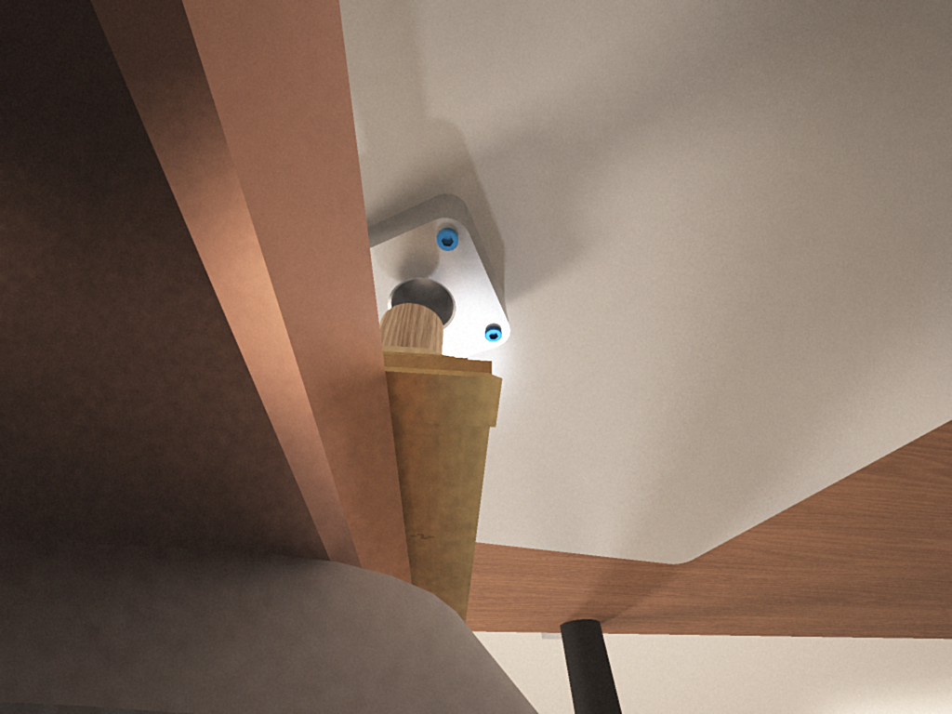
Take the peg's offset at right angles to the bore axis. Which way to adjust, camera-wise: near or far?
Far.
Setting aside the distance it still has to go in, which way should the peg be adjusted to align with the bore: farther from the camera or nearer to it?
Farther
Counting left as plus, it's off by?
1.8 mm
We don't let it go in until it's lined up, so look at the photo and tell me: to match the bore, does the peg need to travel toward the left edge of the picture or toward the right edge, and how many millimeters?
Toward the right edge, 1.8 mm
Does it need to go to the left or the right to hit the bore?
right
